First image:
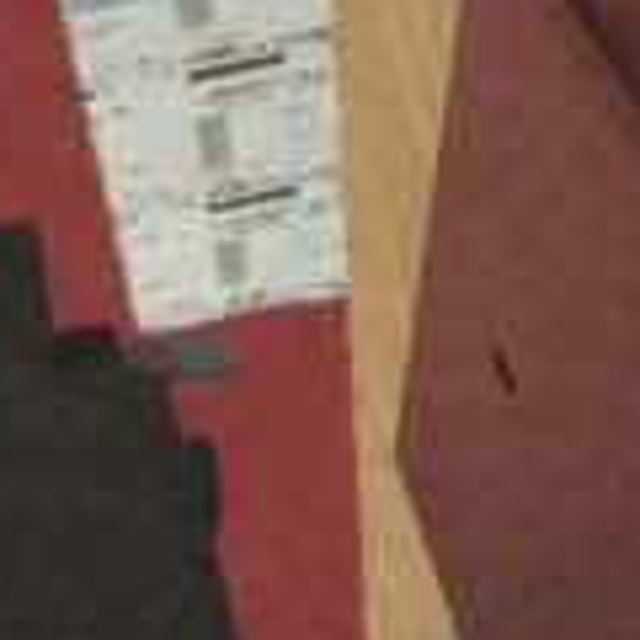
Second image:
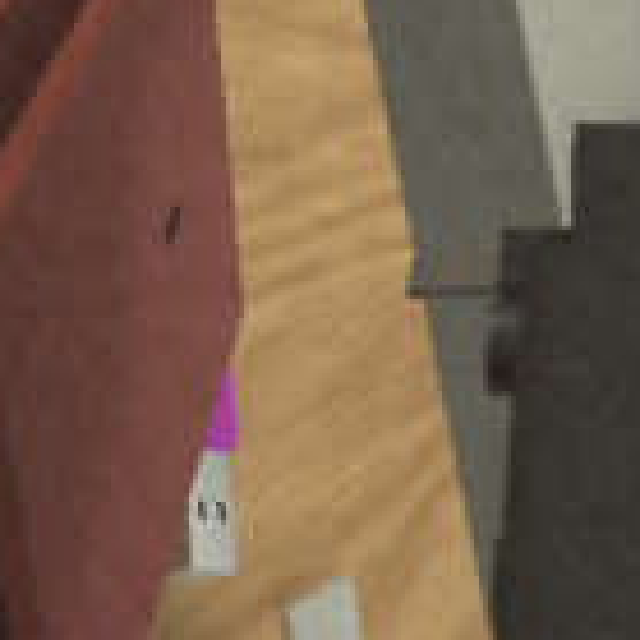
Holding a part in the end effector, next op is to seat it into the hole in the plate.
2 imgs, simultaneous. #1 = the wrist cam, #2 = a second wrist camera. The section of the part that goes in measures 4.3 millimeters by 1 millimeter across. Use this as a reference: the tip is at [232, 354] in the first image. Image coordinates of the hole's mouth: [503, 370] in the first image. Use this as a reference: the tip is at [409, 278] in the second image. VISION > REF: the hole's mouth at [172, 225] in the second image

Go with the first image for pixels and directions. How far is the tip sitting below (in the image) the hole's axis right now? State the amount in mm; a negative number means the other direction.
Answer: -1
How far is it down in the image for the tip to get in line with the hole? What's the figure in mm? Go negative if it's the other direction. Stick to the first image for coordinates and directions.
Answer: 1
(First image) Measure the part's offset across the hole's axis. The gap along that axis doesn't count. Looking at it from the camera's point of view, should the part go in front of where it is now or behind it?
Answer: behind
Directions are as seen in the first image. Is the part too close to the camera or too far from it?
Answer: Too close
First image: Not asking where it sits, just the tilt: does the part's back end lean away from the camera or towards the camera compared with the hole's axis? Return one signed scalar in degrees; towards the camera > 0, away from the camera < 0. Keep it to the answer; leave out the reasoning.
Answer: -2
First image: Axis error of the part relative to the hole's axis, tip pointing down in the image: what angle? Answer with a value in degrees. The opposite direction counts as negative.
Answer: -6
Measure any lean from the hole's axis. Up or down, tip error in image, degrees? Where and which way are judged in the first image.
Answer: Up 6°
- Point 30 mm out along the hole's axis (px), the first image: [36, 364]
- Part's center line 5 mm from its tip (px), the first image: [153, 362]
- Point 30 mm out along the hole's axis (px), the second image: [572, 231]
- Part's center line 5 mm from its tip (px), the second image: [476, 273]
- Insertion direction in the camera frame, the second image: [-1.00, -0.01, 0.02]
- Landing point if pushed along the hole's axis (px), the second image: [168, 274]
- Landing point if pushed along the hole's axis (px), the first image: [520, 358]
